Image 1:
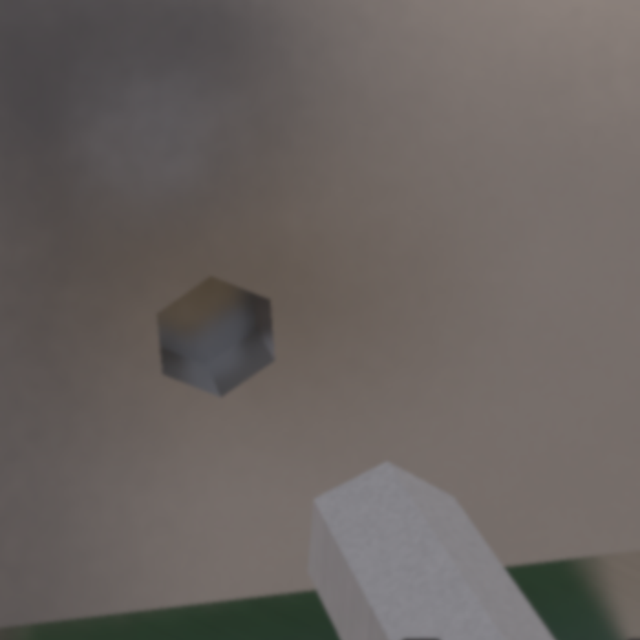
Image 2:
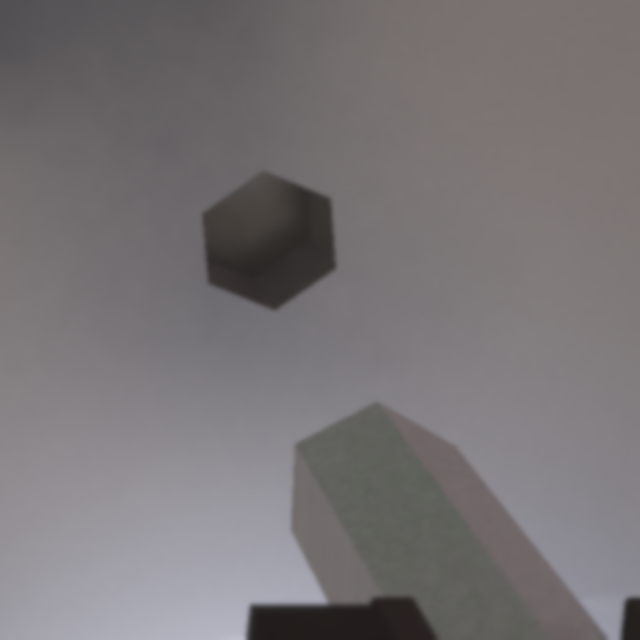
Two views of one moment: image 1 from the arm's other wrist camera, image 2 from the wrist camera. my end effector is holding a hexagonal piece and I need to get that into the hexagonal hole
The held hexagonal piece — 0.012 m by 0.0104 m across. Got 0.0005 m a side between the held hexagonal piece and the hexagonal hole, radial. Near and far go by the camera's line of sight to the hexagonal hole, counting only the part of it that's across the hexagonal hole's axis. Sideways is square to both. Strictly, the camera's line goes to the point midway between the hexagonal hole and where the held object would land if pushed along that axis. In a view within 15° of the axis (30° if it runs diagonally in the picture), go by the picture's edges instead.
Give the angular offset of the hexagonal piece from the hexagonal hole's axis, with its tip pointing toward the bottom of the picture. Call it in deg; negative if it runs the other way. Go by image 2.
2.0
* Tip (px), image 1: [380, 534]
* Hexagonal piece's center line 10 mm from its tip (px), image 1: [426, 612]
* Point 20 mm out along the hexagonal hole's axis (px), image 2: [329, 324]
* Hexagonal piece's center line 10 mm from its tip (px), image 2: [418, 558]
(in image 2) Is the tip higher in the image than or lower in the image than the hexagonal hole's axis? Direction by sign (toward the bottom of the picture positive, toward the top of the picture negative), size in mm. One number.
2.1
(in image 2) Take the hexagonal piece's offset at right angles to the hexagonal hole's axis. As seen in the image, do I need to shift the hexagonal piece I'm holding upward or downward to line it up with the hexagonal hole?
upward
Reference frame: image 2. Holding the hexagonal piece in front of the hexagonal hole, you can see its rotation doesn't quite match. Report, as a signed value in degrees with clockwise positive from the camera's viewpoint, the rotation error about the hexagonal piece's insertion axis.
+7.3 degrees
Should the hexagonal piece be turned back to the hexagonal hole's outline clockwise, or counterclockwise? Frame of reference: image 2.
counterclockwise
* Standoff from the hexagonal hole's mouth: 43.8 mm
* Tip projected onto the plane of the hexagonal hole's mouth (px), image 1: [250, 317]
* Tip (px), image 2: [372, 488]
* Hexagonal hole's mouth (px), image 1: [216, 337]
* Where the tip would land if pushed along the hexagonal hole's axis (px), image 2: [230, 263]
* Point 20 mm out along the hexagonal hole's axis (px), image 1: [260, 422]
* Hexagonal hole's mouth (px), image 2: [269, 241]
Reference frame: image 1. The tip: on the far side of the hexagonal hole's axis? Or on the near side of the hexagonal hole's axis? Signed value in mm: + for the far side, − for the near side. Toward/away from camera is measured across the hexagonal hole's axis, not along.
-0.1
